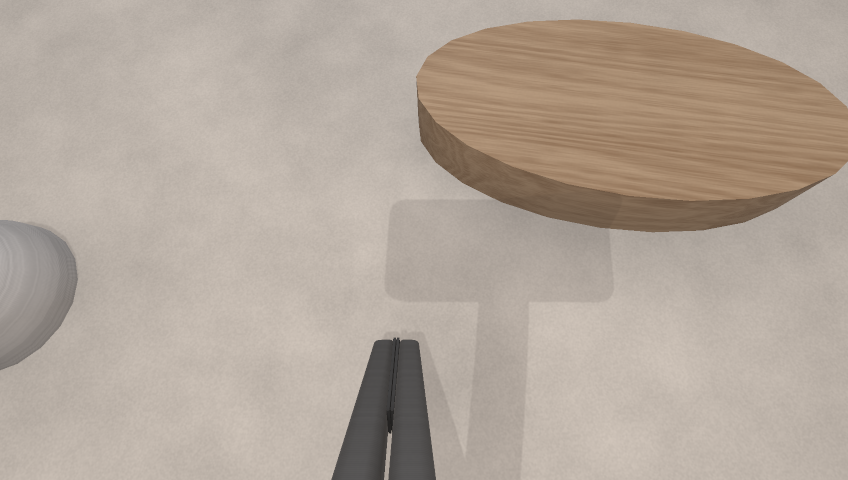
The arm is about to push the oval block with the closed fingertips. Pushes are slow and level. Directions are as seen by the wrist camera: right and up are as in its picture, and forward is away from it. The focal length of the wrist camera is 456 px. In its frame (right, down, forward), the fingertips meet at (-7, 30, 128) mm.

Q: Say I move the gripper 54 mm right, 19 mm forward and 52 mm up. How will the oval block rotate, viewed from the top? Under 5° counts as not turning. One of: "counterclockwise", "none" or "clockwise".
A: none
